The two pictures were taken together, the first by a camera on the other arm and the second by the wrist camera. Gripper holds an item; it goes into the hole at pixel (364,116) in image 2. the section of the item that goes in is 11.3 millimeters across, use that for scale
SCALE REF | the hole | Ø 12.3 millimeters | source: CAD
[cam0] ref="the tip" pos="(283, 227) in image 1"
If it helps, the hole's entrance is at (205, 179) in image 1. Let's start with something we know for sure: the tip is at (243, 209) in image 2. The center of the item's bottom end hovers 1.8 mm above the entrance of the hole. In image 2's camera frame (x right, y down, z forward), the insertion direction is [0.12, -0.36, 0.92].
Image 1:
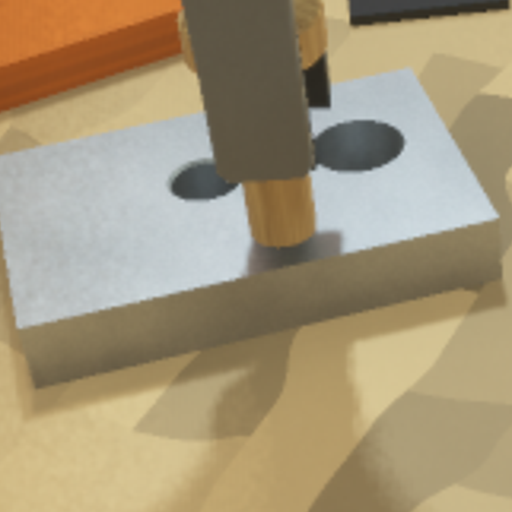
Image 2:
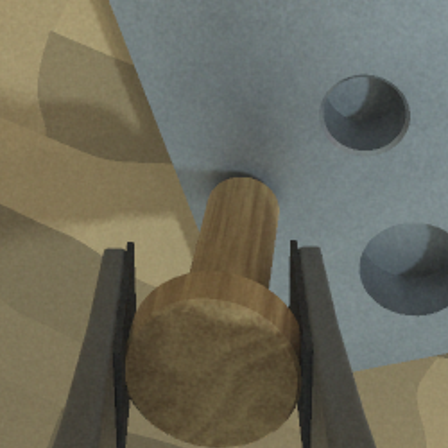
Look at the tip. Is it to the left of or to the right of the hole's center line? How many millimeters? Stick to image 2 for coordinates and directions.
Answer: left, 17 mm

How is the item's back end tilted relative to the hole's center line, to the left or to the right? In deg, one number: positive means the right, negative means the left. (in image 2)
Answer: 0.0

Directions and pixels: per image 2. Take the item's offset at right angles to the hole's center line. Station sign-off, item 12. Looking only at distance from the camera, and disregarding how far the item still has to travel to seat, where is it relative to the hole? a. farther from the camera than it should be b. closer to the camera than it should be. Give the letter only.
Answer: a

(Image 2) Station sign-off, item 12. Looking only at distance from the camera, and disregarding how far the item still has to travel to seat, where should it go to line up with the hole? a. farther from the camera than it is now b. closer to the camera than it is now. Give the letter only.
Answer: b

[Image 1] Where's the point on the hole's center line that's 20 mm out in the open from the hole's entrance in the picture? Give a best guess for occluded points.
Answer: (186, 81)

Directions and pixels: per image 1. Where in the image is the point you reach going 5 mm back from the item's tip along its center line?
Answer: (279, 202)

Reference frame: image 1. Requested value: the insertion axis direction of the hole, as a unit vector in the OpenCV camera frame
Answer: [0.08, 0.77, 0.64]

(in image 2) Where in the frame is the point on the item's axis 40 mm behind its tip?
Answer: (210, 375)

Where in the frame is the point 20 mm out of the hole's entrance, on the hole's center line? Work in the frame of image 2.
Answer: (364, 180)

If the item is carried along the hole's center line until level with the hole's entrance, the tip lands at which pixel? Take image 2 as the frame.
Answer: (244, 203)

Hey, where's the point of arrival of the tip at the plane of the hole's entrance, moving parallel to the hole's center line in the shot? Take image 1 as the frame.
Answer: (284, 235)
